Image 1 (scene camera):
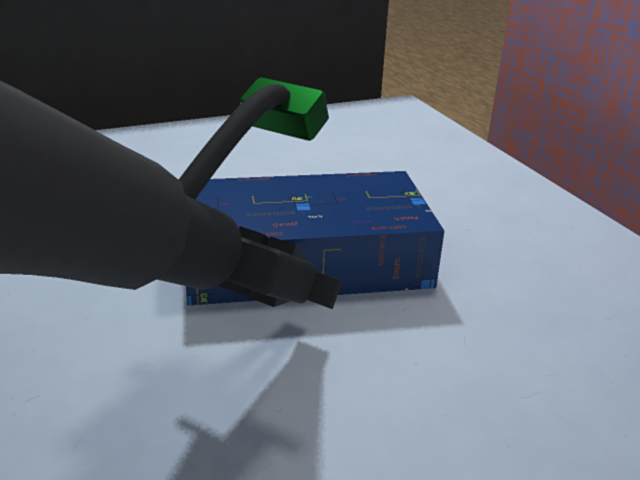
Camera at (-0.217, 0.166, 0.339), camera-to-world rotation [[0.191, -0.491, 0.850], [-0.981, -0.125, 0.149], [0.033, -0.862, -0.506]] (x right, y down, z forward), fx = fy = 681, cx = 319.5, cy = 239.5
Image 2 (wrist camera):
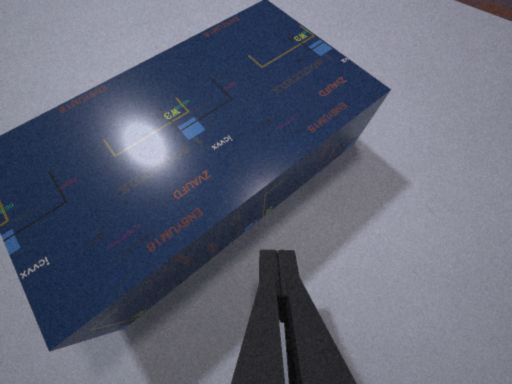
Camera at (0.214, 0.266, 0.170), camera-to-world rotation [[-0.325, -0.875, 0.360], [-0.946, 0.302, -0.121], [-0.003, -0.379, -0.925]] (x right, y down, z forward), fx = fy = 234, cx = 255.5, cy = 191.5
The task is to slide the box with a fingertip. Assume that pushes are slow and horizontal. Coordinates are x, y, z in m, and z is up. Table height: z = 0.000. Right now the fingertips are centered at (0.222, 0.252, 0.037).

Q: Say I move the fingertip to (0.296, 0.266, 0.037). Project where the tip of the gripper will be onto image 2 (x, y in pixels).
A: (215, 158)

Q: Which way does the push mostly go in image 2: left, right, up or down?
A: up

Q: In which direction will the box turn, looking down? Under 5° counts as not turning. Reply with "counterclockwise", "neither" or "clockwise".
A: neither

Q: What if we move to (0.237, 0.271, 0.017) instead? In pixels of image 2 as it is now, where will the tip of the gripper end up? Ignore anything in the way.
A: (238, 252)

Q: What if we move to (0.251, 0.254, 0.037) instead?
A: (255, 215)

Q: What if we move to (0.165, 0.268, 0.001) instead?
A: (280, 372)
